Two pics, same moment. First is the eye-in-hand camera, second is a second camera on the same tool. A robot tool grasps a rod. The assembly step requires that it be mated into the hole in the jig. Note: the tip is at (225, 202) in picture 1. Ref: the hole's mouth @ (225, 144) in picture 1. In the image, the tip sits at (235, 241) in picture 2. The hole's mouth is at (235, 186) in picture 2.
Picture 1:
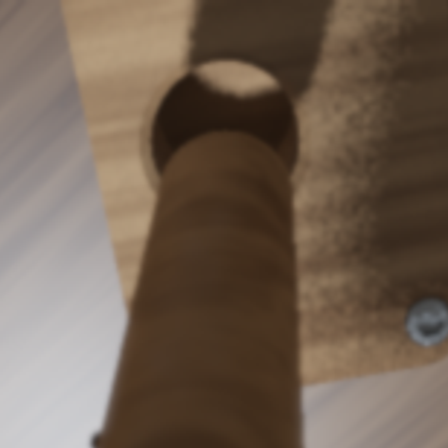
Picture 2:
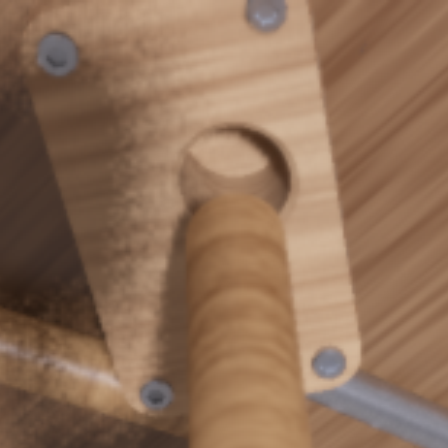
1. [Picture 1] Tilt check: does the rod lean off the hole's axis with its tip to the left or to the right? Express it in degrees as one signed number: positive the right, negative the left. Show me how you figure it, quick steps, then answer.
Tip at (225, 202)
50 mm back along its center line: (207, 392)
If it were straight, that would be at (226, 384)
The difference has a component of 19.3 px to the left
At about 13.95 px/mm, that's 19.3 / 13.95 = 1.4 mm
Its tail end leans asin(1.4 / 50) = 2° that way, so its tip points to the right
So: 2

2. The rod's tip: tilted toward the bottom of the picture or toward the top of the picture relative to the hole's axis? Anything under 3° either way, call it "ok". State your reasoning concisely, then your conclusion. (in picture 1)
Tip at (225, 202)
50 mm back along its center line: (207, 392)
If it were straight, that would be at (226, 384)
The difference has a component of 8.1 px toward the bottom of the picture
At about 13.41 px/mm, that's 8.1 / 13.41 = 0.6 mm
Its tail end leans asin(0.6 / 50) = 1° that way, so its tip points toward the top of the picture
So: ok

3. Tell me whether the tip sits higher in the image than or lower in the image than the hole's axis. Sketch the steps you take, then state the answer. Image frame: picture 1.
Tip at (225, 202), hole at (225, 144)
Gap along the axis ≈ 19.3 mm
Pushed straight in, it lands at (225, 157)
Its miss has a component of 12.6 px toward the bottom of the picture
Scale that way ≈ 9.51 px/mm
Offset = 12.6 / 9.51 = 1.3 mm
So: lower

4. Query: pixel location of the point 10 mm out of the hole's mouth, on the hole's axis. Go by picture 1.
(225, 166)

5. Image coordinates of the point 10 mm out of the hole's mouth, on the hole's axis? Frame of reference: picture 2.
(235, 218)

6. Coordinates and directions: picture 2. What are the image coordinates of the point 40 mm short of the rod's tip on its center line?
(247, 405)

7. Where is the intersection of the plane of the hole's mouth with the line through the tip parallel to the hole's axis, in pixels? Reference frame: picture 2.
(235, 177)

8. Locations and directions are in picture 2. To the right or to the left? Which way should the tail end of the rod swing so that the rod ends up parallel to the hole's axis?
left
